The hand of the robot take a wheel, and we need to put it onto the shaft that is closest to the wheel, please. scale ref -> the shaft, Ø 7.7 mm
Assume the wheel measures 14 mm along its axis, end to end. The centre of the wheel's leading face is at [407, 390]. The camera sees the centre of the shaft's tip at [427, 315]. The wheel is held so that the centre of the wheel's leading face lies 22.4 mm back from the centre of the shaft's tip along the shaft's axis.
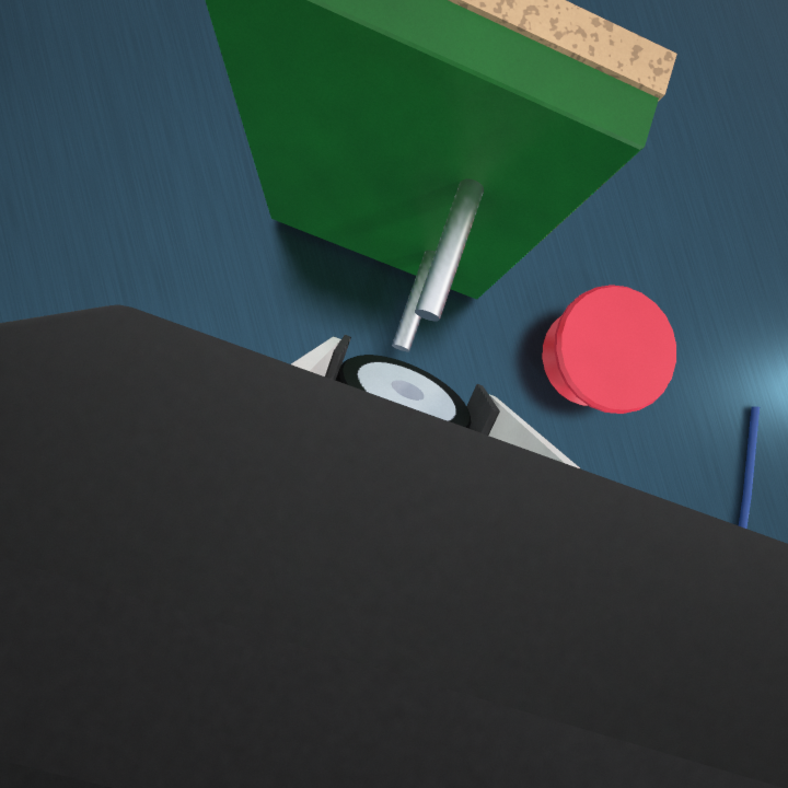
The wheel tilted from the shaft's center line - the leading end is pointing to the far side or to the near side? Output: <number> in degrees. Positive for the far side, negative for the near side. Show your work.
If it were straight, the wheel would be seen about 82° from end-on
It's seen about 115° from end-on
Its tail end leans 115 - 82 = 33° to the far side, so its leading end points to the near side
=> -33
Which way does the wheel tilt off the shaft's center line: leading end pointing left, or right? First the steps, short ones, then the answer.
Leading end at [407, 390]
10 mm back along its center line: [394, 417]
If it were straight, that would be at [396, 422]
The difference has a component of 3.2 px left
At about 3.44 px/mm, that's 3.2 / 3.44 = 0.9 mm
Its tail end leans asin(0.9 / 10) = 5° that way, so its leading end points right
=> right
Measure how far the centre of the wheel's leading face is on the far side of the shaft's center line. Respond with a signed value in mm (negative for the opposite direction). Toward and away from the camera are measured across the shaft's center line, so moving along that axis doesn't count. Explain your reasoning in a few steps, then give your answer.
Leading end at [407, 390], shaft at [427, 315]
Gap along the axis ≈ 22.4 mm
Pushed straight on, it lands at [432, 318]
Its miss has a component of 1.3 px to the far side
Scale that way ≈ 1.07 px/mm
Offset = 1.3 / 1.07 = 1.2 mm
=> 1.2
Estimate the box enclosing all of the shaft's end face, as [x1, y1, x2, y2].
[414, 309, 439, 321]
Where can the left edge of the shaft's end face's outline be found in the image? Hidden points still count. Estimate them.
[414, 311]
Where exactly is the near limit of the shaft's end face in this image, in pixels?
[428, 311]
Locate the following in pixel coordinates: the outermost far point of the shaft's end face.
[425, 319]
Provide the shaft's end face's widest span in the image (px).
26
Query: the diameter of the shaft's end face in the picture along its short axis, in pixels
8
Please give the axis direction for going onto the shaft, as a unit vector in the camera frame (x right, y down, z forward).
[0.33, -0.94, 0.12]
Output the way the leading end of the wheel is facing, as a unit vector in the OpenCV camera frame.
[0.37, -0.82, -0.44]
